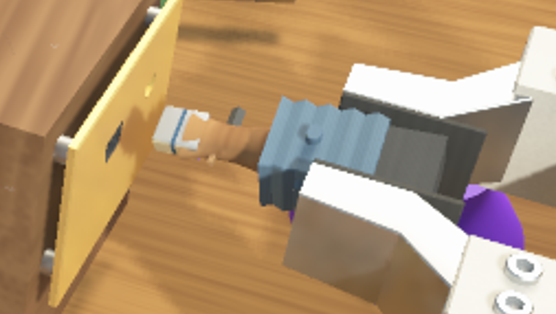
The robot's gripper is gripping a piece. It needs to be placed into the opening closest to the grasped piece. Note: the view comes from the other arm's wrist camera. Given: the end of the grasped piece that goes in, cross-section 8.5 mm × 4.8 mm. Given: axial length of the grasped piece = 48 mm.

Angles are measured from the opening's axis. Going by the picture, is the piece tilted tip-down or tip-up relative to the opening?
tip-down
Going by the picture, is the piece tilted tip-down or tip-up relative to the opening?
tip-down
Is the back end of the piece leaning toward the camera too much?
Yes
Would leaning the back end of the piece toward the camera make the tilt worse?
Yes
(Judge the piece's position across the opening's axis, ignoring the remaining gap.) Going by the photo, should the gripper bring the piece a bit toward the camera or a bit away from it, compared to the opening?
A bit away from the camera, 3.8 mm.
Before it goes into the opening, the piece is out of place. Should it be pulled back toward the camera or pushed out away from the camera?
Pushed out
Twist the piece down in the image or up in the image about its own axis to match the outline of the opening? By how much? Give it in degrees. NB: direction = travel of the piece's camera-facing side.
Up, 19°
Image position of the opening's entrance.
[113, 143]
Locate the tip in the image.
[160, 129]
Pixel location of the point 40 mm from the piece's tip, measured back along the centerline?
[385, 173]
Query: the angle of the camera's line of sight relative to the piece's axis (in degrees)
76°
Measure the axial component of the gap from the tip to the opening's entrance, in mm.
8.3 mm
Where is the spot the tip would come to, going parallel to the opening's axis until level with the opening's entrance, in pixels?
[117, 116]
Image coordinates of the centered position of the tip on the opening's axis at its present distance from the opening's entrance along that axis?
[155, 156]
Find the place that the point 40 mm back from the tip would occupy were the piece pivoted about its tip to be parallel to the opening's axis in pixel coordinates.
[380, 195]
